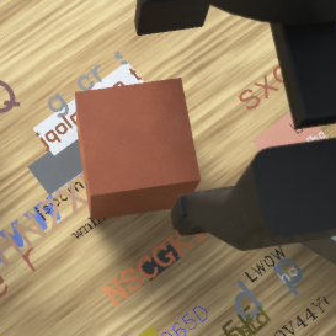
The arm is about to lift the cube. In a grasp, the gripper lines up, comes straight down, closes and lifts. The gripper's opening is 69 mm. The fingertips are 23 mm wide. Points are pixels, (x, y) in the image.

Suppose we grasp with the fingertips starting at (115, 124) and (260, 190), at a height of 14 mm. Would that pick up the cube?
No.
